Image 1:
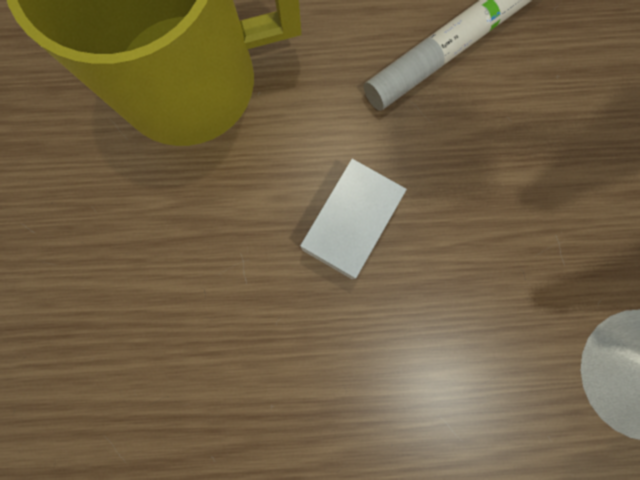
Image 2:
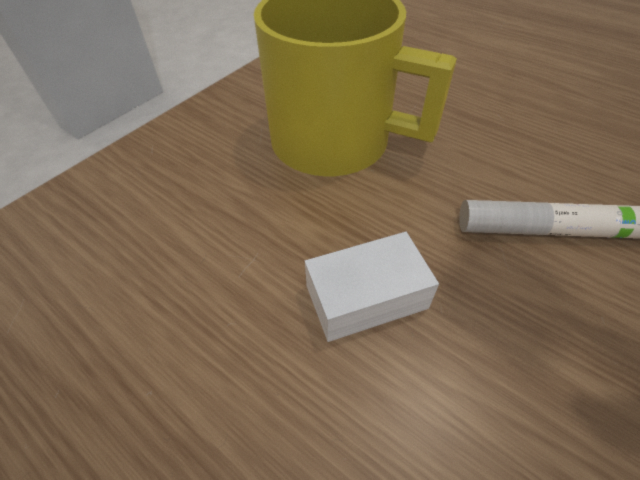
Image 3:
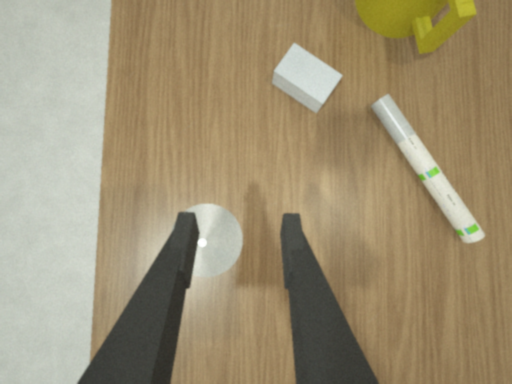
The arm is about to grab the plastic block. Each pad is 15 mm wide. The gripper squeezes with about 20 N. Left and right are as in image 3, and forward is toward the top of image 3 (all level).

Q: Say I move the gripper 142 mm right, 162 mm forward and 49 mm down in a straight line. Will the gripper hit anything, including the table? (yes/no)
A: yes
